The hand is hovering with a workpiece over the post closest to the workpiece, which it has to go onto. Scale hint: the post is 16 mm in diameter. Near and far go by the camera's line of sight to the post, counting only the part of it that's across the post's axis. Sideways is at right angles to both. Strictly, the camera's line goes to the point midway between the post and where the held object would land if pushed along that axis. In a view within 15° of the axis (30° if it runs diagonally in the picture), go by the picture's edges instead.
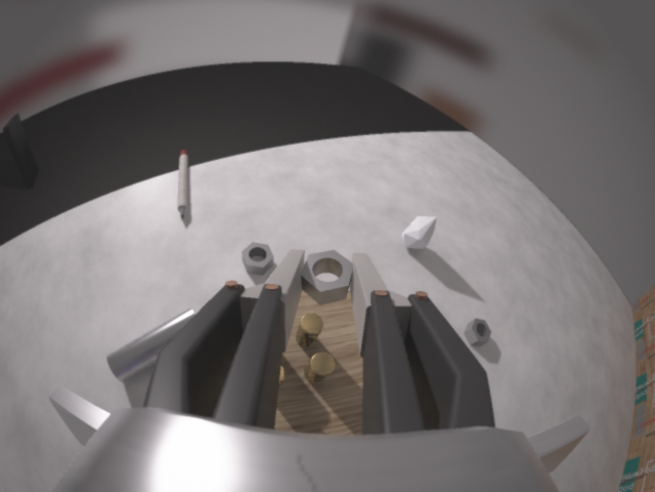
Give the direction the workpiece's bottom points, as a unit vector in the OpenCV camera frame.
[-0.03, 0.69, 0.72]
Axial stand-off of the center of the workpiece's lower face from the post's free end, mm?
35.2 mm
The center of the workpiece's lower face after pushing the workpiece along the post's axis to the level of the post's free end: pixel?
(315, 310)
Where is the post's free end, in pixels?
(312, 322)
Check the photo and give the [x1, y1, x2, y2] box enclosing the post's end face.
[301, 313, 322, 332]
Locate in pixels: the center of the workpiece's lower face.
(326, 284)
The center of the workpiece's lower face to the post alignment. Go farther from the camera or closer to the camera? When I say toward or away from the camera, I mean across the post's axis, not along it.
closer
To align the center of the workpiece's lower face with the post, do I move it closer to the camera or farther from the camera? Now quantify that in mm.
9.6 mm closer
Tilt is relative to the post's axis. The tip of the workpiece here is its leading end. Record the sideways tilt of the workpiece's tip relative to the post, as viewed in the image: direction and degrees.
Right, 12°
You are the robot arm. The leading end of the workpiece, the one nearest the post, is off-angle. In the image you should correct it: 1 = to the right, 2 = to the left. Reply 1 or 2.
2
